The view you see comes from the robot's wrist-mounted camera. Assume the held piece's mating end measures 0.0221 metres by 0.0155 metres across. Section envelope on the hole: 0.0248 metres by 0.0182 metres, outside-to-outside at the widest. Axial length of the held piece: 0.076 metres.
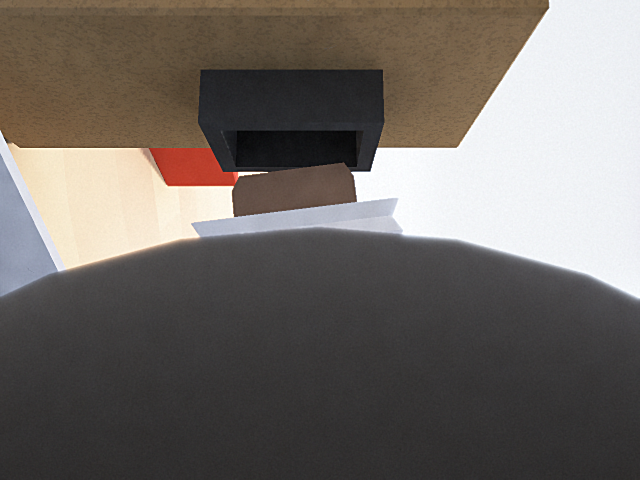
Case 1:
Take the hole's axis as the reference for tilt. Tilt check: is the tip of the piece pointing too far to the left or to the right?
left
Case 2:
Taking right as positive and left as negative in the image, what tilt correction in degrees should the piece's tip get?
6°
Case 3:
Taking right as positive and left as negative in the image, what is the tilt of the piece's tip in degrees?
-6°
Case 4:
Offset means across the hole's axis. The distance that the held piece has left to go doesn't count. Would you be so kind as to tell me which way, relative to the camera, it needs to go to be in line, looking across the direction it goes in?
Toward the camera
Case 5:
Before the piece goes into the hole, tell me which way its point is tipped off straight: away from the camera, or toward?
Toward
